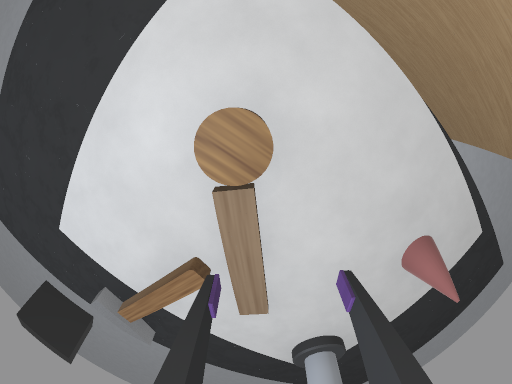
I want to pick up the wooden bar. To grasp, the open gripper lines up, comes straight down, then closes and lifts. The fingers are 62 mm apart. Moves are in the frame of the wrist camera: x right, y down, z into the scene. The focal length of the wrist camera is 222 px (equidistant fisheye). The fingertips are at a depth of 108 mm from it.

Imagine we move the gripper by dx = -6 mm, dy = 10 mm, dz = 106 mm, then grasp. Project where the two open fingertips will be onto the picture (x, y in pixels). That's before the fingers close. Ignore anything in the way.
(231, 248) and (293, 247)

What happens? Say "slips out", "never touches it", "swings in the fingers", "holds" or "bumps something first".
bumps something first

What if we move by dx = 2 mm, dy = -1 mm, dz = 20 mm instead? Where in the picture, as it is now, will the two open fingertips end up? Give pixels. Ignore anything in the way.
(229, 267) and (330, 263)

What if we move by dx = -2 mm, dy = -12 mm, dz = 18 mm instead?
(220, 251) and (325, 248)

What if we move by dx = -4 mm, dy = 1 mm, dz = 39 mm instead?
(223, 260) and (312, 258)

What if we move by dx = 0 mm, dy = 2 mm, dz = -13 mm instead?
(216, 295) and (345, 289)
